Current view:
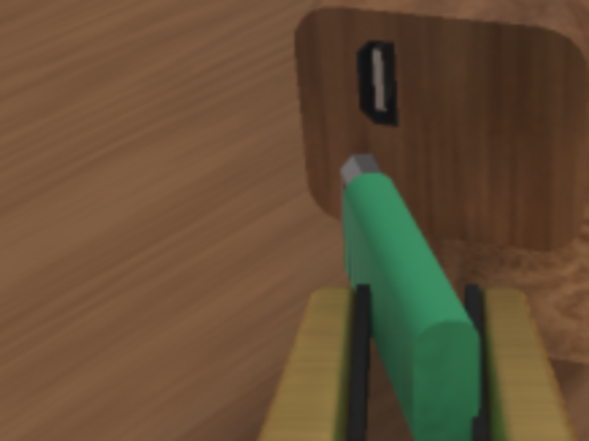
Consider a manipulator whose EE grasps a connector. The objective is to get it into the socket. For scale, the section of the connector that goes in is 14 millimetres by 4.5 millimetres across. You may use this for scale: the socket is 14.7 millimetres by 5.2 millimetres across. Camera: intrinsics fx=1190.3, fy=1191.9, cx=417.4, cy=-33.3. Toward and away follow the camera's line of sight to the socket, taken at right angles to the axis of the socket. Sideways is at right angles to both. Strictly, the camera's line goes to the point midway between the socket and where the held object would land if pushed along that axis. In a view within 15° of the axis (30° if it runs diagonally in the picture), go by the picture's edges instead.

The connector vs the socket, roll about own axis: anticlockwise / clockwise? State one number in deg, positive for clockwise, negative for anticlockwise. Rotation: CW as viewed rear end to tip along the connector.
2.2
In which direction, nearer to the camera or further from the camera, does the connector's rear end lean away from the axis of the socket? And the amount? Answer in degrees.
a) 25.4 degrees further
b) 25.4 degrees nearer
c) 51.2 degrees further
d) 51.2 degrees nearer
b
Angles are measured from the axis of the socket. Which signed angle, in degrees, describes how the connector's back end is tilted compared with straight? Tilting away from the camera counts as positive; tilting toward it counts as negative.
-25.4°
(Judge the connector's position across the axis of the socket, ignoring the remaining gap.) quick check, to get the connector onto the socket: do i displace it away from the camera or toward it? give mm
toward the camera, 5.2 mm
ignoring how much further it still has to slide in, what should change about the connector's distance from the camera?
make it closer
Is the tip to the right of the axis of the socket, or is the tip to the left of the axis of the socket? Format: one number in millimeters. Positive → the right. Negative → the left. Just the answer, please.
4.6
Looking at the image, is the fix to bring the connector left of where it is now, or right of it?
The fix is to bring it left.
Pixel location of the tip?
(355, 199)
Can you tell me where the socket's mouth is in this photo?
(377, 83)
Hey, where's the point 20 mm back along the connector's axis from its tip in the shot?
(386, 263)
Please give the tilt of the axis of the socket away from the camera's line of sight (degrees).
37.5 degrees
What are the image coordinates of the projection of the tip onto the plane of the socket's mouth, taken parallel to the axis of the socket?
(392, 119)
